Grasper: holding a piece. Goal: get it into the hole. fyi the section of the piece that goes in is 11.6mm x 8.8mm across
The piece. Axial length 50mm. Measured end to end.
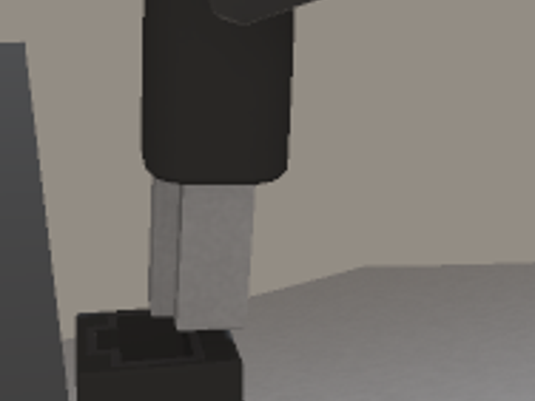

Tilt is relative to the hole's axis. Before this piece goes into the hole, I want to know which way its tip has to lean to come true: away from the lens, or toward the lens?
Toward the lens

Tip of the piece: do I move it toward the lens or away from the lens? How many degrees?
Toward the lens, 3°

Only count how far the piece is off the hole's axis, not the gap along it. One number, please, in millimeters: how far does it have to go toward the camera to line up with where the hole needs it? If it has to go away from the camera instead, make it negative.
+1.8 mm

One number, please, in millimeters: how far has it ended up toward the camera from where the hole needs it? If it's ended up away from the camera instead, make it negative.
-1.8 mm

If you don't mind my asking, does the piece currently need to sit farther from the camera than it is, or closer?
closer

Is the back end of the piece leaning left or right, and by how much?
Right, 5°

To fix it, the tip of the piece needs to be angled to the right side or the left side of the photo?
It needs to be angled to the right side.

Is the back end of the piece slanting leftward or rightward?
It slants rightward.

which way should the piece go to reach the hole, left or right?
left

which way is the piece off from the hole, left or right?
right
